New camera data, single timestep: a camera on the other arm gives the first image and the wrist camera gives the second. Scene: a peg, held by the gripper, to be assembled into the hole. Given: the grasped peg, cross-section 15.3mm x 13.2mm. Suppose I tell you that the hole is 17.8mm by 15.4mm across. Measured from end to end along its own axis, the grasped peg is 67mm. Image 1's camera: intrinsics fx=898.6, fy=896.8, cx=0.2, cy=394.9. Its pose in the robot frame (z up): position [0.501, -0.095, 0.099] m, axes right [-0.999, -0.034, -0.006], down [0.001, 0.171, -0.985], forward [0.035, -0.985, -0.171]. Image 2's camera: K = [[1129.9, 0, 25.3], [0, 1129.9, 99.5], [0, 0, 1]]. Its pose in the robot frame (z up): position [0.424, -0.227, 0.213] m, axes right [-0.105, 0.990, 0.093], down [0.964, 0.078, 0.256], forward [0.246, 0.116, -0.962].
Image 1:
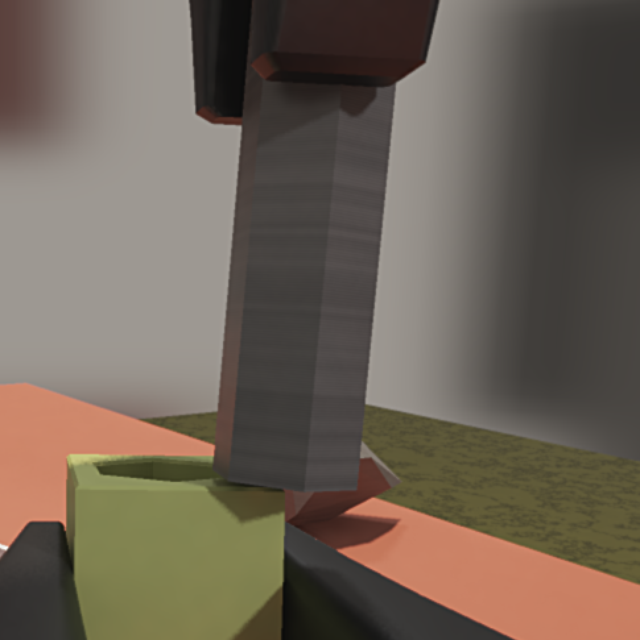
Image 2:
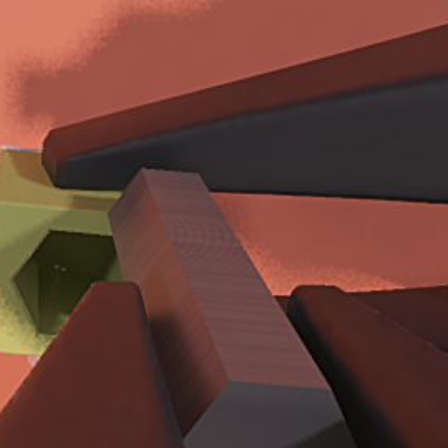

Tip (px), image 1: (281, 479)
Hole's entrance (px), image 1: (163, 468)
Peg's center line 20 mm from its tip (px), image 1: (298, 293)
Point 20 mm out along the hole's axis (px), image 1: (166, 300)
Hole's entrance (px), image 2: (77, 286)
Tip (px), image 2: (163, 218)
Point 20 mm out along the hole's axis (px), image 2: (84, 353)
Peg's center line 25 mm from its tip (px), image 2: (190, 281)
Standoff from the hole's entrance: 0.6 mm
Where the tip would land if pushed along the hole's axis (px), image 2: (163, 217)
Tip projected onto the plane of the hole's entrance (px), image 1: (281, 484)
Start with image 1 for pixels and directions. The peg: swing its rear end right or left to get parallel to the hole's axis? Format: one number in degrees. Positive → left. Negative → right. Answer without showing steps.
3
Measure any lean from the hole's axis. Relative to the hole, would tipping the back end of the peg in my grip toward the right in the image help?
No
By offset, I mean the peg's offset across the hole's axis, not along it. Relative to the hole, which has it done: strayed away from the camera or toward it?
toward
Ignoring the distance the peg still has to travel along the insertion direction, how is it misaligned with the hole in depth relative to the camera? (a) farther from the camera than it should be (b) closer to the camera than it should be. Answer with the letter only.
b
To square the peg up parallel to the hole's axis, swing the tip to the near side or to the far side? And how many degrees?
1 deg to the far side
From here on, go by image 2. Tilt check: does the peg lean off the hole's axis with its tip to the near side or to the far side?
Far side
